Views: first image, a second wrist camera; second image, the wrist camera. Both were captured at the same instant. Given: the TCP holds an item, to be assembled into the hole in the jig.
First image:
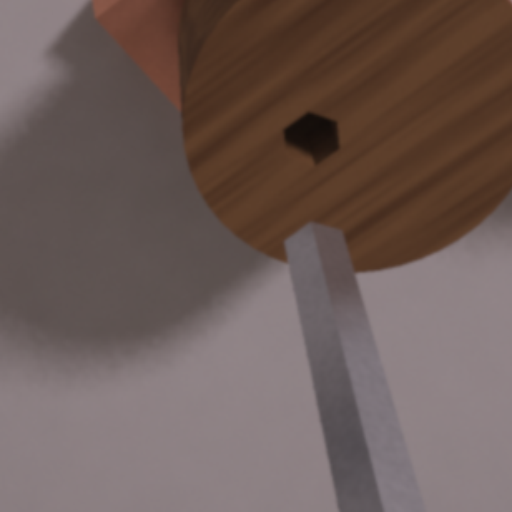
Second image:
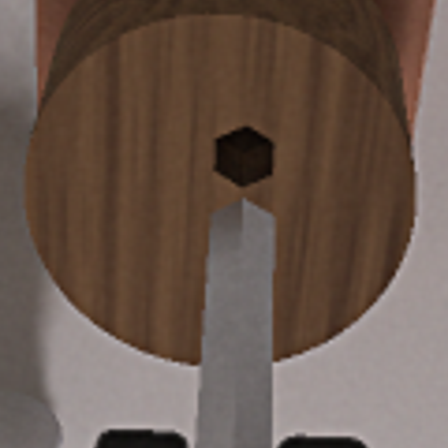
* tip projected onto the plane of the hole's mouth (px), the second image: (245, 130)
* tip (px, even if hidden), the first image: (314, 247)
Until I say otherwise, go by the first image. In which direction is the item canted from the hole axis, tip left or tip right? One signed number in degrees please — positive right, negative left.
0.0
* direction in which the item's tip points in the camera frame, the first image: [-0.09, -0.45, 0.89]
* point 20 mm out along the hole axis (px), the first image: (335, 220)
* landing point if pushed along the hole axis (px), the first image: (291, 154)
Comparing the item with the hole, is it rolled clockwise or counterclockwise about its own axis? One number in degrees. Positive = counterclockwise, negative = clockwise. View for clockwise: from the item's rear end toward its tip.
+2.4
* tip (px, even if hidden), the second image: (242, 228)
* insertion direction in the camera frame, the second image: [0.01, -0.68, 0.74]
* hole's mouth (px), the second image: (244, 157)
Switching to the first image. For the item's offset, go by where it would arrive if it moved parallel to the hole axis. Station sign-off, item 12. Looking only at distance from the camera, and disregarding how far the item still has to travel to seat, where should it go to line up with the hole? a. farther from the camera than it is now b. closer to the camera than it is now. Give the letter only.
b
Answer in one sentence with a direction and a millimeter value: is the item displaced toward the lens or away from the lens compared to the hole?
It is displaced 1.4 mm away from the lens.
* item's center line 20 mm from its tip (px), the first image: (344, 364)
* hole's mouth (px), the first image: (311, 139)
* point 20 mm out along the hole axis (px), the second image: (240, 246)
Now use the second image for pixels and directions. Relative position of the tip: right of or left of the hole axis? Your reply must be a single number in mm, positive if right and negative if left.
0.0
